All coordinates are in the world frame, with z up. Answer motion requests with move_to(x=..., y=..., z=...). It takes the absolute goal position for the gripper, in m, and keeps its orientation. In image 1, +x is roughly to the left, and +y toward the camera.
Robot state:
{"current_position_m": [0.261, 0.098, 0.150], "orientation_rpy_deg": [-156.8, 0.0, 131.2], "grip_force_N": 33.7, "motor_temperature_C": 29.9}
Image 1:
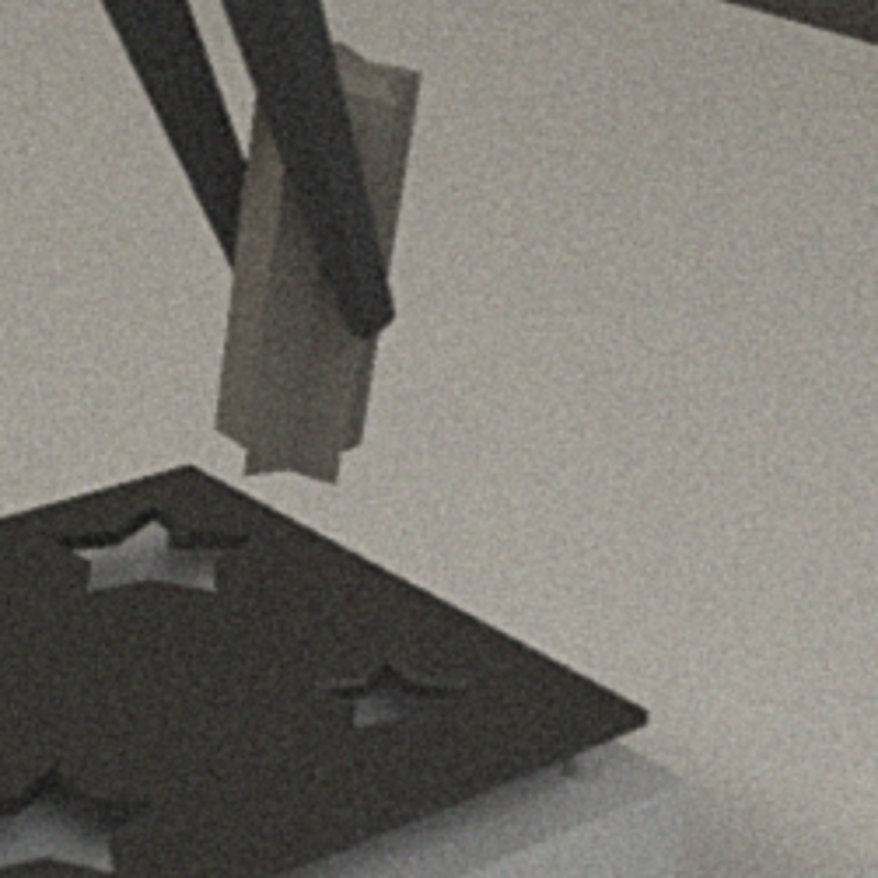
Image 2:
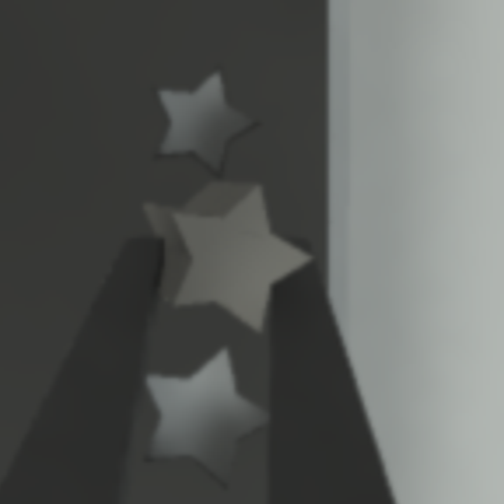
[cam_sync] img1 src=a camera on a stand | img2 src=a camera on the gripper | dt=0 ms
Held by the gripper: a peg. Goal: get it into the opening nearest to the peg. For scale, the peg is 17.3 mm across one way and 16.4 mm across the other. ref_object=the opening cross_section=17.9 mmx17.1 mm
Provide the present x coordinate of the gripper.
0.261 m
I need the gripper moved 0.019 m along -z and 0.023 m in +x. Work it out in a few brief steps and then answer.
Now at [0.261, 0.098, 0.150]
Move by [0.023, 0.000, -0.019]
x: 0.261 + 0.023 = 0.284
y: 0.098 + 0.000 = 0.098
z: 0.150 - 0.019 = 0.131
Final answer: move_to(x=0.284, y=0.098, z=0.131)
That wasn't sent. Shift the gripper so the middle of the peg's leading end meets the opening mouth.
move_to(x=0.248, y=0.086, z=0.112)
